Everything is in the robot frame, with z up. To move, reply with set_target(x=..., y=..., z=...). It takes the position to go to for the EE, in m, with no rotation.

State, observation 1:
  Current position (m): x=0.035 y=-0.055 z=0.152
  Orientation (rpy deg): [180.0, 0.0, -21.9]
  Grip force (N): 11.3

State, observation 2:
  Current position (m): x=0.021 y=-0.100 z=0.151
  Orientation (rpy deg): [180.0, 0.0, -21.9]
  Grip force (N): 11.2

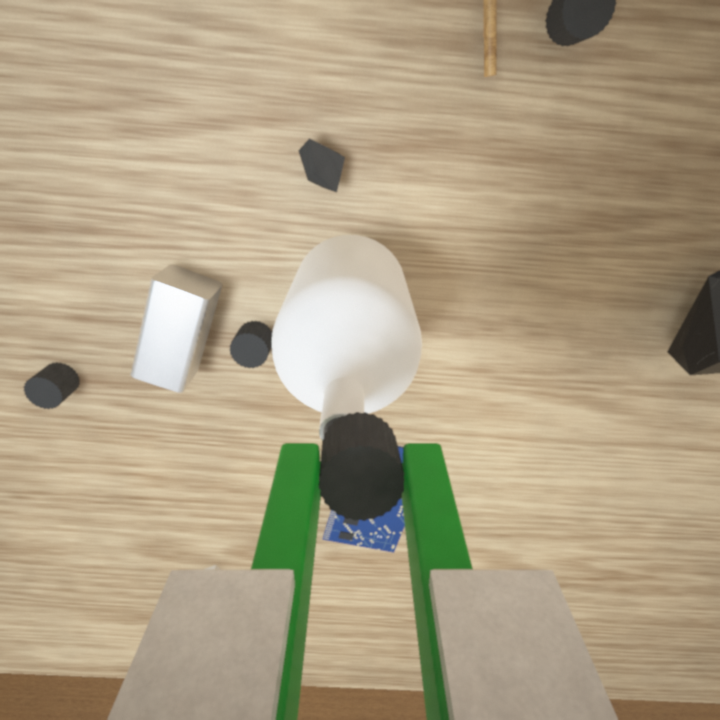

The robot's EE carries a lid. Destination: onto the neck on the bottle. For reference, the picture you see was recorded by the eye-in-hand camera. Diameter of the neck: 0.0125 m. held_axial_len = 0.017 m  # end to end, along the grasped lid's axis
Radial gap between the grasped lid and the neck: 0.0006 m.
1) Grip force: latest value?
11.2 N
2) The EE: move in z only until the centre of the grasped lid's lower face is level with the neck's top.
set_target(x=0.021, y=-0.100, z=0.145)
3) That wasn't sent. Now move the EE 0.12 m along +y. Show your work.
Now at x=0.021 y=-0.100 z=0.151
Move by x=0.000 y=0.120 z=0.000
x: 0.021 + 0.000 = 0.021
y: -0.100 + 0.120 = 0.020
z: 0.151 + 0.000 = 0.151
Answer: set_target(x=0.021, y=0.020, z=0.151)
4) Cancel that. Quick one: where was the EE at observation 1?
x=0.035 y=-0.055 z=0.152
